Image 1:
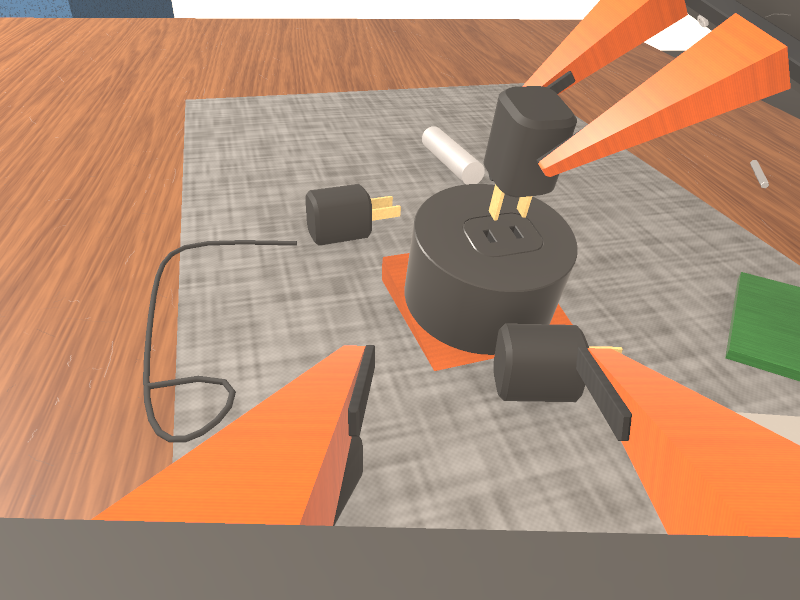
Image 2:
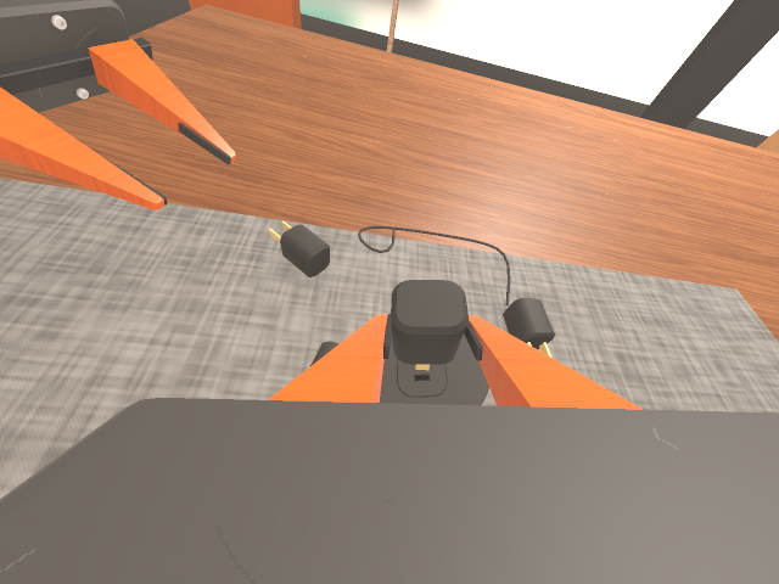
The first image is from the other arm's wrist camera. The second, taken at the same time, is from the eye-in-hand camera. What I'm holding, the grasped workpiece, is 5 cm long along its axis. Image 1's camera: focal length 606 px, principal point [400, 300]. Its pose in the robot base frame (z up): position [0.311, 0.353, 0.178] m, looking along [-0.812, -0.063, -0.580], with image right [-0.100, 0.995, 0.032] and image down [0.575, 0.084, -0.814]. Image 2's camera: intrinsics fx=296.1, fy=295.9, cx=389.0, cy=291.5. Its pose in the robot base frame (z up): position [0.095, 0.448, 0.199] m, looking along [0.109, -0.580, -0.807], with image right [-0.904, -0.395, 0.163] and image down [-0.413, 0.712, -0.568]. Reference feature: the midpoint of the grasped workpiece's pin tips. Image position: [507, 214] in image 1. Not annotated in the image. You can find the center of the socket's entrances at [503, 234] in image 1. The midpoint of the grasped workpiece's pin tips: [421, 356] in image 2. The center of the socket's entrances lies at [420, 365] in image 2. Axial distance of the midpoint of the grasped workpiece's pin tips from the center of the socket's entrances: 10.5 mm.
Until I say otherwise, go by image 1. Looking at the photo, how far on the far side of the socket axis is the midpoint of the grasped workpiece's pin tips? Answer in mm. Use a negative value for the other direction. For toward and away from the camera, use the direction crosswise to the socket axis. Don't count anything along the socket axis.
-0.5

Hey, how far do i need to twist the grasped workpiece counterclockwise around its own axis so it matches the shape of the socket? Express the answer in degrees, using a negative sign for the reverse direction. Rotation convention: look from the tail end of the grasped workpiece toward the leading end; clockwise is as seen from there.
3.2
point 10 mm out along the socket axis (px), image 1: [508, 215]
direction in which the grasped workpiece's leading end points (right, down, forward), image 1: [-0.10, 0.69, 0.72]
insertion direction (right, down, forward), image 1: [-0.10, 0.69, 0.72]
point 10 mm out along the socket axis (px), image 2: [421, 358]
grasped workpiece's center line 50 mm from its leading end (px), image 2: [429, 302]
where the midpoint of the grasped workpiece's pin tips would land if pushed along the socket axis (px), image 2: [420, 364]
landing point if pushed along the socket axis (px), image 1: [501, 234]

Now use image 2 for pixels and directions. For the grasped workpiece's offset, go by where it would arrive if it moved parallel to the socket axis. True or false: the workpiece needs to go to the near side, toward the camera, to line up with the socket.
True

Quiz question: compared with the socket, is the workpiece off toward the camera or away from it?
Away from it
